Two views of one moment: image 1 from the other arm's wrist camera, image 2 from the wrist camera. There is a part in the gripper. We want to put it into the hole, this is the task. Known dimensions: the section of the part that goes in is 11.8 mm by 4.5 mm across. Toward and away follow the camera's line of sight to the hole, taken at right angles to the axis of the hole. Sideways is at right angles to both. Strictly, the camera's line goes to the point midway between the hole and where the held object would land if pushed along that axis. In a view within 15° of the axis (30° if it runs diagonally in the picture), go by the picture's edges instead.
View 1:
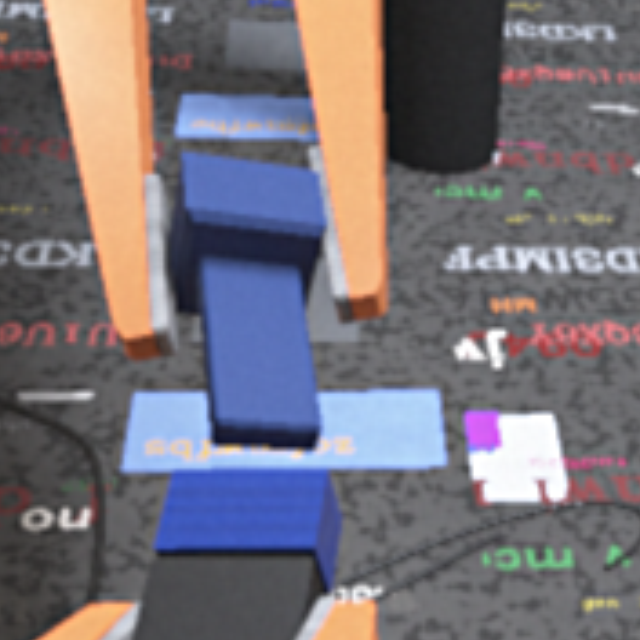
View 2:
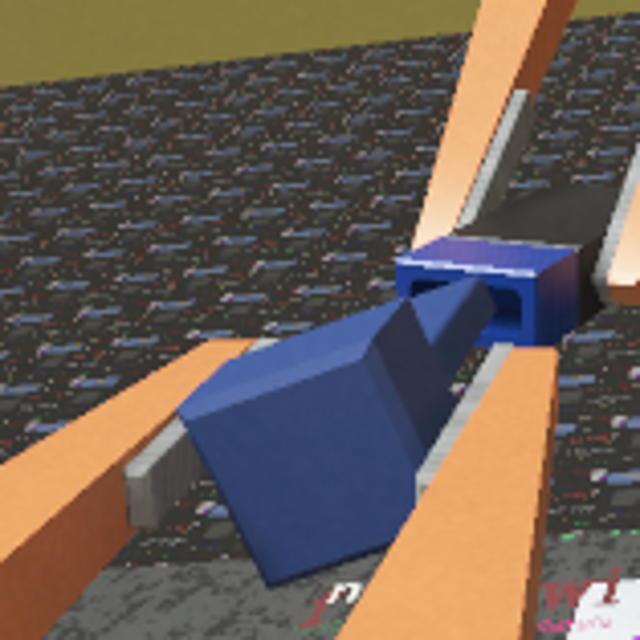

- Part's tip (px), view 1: (267, 439)
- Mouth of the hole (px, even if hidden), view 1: (260, 491)
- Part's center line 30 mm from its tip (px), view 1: (246, 260)
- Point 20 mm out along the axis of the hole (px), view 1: (287, 354)
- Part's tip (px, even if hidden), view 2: (436, 310)
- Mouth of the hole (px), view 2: (465, 307)
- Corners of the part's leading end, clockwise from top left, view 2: (382, 312), (478, 278), (491, 308), (395, 342)
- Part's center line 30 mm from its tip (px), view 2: (352, 423)
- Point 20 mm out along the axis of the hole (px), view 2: (368, 365)
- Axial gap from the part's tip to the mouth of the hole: 6 mm
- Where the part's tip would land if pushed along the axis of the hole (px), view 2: (464, 294)
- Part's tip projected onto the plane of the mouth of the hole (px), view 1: (258, 483)

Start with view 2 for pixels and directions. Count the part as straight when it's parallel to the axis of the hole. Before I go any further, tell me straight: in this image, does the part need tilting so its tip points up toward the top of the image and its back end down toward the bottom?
No

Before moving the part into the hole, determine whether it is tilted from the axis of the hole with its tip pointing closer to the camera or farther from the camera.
Farther

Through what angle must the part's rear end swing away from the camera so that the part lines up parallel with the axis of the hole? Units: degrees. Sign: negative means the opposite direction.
11

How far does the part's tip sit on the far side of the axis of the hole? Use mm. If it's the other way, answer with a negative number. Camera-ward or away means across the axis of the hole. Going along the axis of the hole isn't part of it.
-1

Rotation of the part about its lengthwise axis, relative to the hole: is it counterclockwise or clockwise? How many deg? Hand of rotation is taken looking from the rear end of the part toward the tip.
Counterclockwise, 22°

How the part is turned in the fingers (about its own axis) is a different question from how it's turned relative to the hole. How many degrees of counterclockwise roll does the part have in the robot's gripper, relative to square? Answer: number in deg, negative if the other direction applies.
22

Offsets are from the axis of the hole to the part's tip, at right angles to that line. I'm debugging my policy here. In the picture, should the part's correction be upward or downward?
Downward

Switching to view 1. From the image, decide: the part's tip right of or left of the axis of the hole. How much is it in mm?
0 mm
